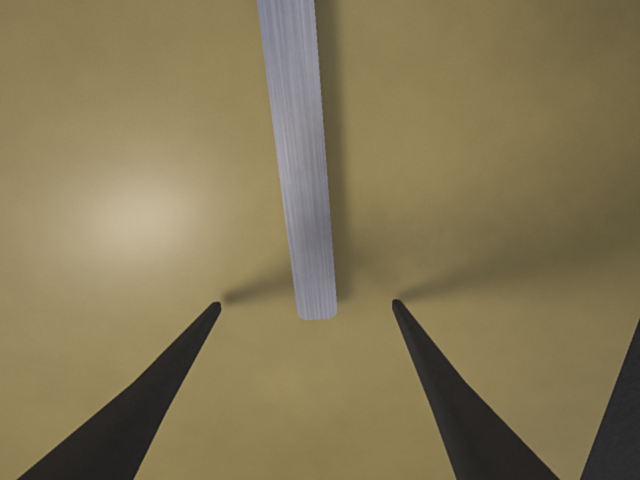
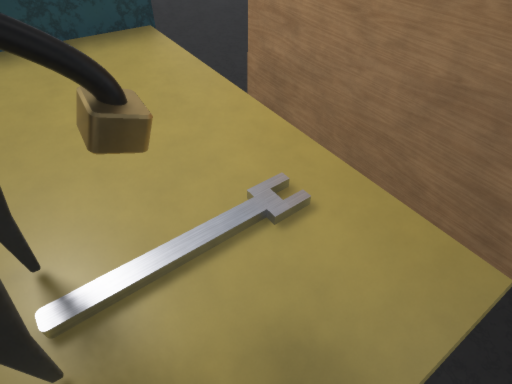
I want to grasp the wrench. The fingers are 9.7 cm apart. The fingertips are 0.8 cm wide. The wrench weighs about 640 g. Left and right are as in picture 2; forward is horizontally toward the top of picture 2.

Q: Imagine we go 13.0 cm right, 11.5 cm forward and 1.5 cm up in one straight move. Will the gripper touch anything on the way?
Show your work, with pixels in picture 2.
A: Path of the gripper's tip: (45, 317) to (223, 200)
Height above the table: 0.5 cm to 2.0 cm
Nothing is in the way.
Answer: No
